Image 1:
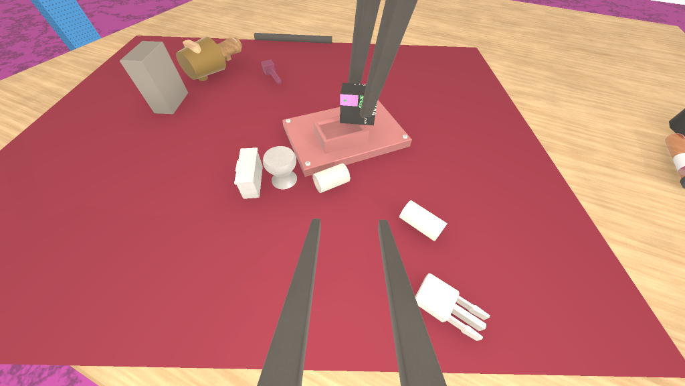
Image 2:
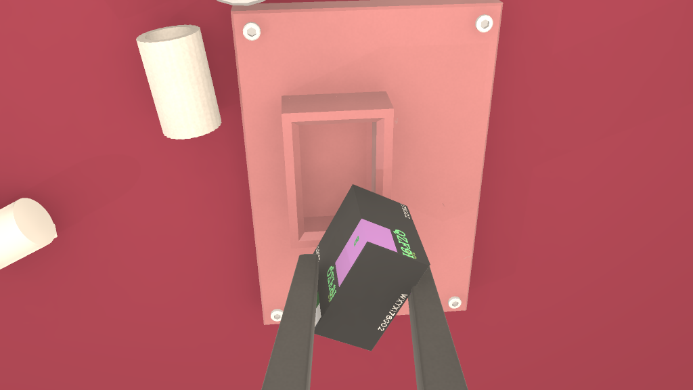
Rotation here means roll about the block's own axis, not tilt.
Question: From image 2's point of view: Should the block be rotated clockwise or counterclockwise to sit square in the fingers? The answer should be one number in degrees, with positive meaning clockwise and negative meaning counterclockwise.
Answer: -27
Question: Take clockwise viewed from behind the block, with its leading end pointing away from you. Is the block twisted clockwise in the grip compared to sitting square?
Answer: Yes
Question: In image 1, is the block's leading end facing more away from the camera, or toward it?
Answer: Away
